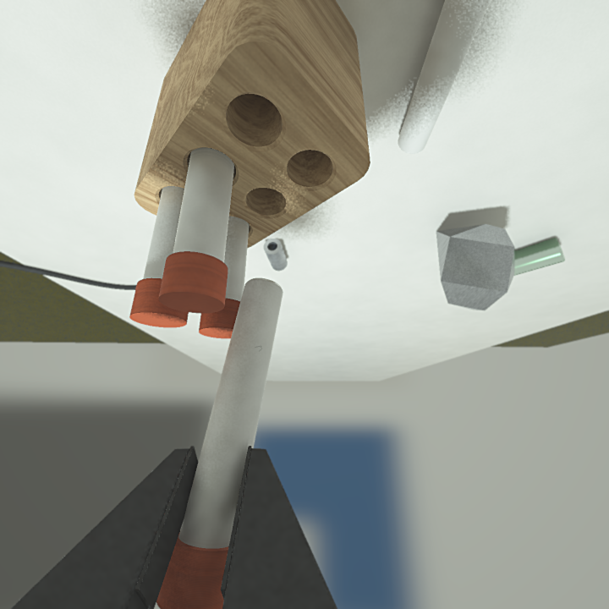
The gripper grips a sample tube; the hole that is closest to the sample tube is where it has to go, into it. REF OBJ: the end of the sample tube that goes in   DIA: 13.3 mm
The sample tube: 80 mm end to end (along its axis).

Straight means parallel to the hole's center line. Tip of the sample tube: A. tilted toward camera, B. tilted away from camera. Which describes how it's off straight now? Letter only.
B

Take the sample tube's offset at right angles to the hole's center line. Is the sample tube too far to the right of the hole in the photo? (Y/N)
Y

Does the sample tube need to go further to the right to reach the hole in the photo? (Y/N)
N

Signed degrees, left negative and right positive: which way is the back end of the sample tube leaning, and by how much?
-9°

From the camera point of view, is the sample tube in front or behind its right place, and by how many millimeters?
Behind, 5.0 mm

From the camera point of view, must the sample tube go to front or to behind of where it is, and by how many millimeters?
To front, 5.0 mm
